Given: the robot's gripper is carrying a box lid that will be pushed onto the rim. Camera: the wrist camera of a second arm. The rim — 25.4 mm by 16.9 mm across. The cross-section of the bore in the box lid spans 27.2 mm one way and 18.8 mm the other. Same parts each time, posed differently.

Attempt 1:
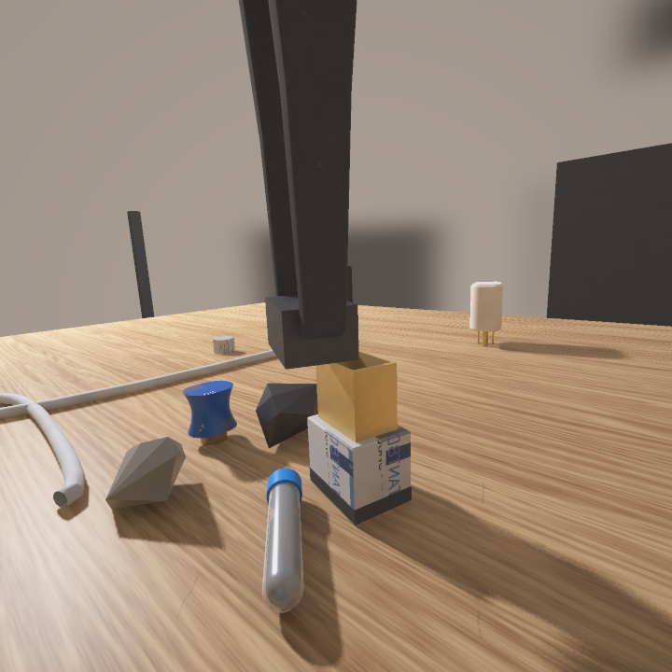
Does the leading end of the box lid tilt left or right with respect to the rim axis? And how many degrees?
0°
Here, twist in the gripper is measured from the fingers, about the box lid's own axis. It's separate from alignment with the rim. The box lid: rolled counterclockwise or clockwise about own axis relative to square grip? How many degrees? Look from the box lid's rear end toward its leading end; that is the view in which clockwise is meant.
0°
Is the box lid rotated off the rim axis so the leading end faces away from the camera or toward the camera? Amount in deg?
Away, 2°
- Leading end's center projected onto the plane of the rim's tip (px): [310, 367]

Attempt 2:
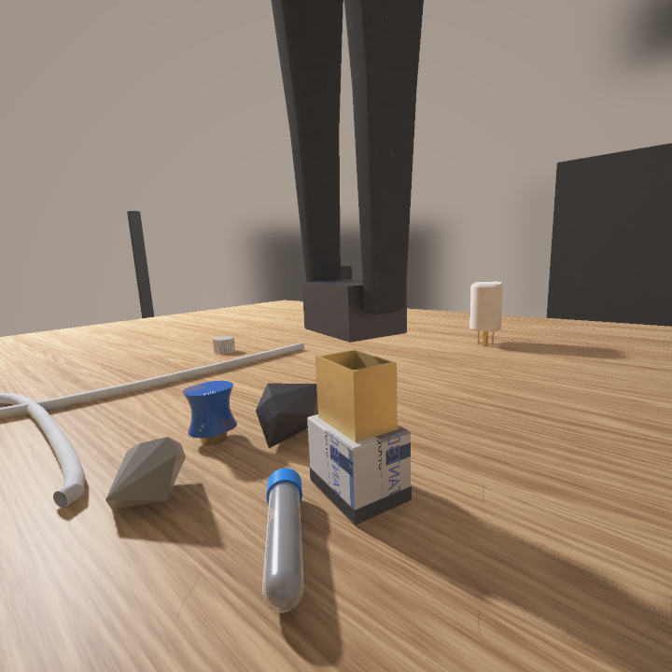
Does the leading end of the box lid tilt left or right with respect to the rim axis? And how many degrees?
0°
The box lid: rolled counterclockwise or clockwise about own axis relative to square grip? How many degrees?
0°
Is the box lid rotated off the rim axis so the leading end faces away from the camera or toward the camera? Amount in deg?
0°
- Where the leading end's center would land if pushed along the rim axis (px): [354, 359]

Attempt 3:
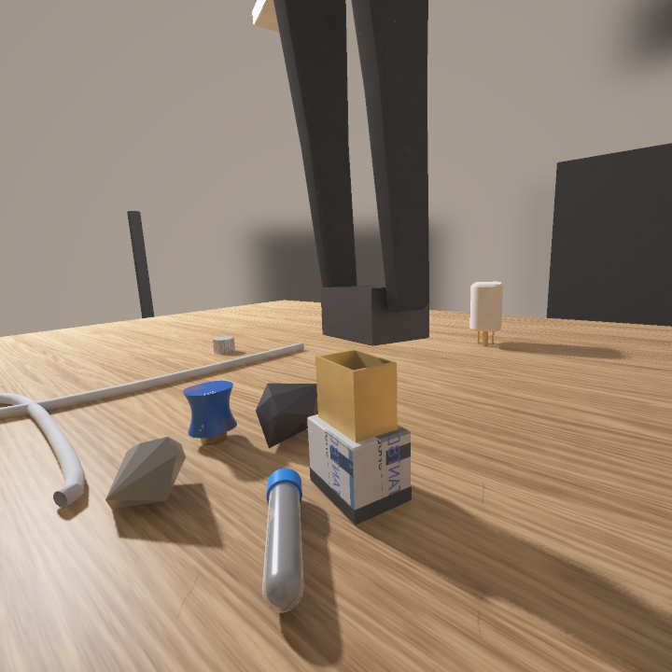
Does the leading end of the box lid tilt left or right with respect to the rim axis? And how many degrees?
0°
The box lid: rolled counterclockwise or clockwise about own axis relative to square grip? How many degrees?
0°
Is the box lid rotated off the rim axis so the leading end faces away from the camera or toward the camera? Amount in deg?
Toward, 3°
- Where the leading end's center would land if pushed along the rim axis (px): [373, 360]
